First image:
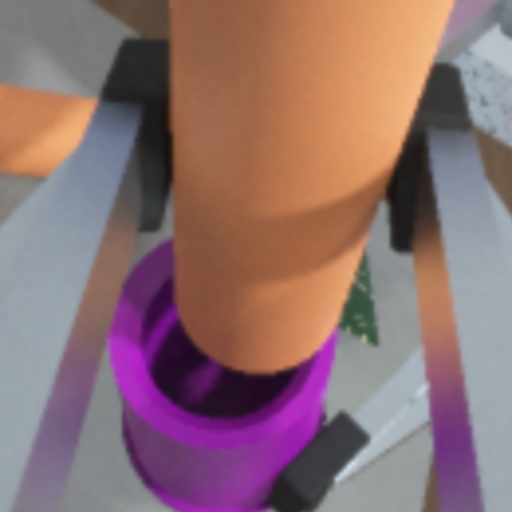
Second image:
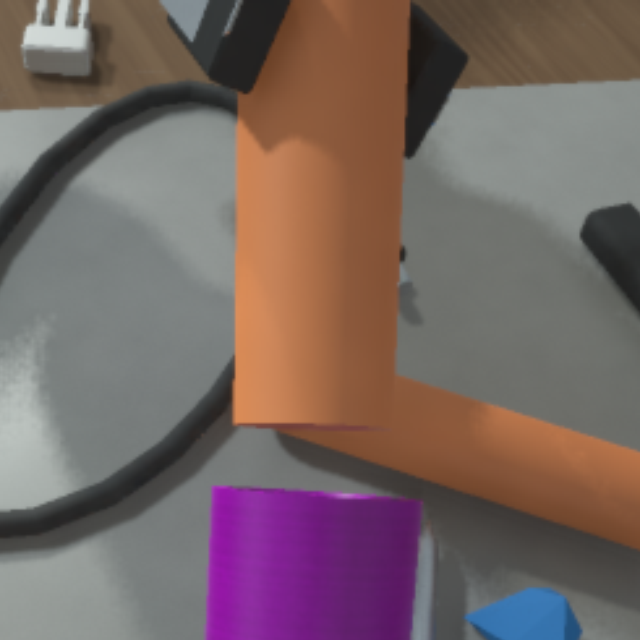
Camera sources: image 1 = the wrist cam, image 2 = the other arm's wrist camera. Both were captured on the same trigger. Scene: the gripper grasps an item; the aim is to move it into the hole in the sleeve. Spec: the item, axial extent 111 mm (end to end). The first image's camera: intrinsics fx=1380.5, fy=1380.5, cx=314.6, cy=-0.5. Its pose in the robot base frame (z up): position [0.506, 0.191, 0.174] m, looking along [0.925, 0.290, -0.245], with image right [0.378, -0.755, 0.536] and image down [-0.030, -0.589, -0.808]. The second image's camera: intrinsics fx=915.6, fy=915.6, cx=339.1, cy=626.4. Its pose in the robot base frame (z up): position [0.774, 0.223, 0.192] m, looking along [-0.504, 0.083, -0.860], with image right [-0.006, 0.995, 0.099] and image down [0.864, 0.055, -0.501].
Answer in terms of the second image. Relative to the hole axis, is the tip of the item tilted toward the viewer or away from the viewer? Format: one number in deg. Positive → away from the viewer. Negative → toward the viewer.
0.3
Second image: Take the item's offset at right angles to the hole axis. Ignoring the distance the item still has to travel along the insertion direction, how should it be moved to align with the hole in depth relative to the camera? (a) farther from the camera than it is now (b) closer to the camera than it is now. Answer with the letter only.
a
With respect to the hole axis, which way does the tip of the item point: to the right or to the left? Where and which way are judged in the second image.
Right
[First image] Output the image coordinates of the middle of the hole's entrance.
[222, 332]
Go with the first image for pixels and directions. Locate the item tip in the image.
[259, 287]
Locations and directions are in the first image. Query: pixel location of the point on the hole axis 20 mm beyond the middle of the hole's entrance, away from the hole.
[222, 288]
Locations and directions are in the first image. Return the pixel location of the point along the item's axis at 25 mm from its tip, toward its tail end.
[269, 229]
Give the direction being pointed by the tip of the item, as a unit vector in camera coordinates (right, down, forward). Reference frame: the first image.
[-0.08, 0.47, 0.88]
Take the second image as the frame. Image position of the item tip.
[313, 427]
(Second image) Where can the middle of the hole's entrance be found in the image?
[317, 493]
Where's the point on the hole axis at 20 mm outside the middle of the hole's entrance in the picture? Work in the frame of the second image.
[326, 361]
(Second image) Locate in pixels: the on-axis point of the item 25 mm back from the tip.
[318, 249]
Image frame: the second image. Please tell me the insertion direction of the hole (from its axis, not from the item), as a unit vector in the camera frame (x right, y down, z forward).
[-0.07, 0.98, 0.17]
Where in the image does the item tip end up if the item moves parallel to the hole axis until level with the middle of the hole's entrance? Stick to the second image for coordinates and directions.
[309, 493]
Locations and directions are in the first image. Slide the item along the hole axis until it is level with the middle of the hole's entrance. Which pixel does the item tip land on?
[258, 308]
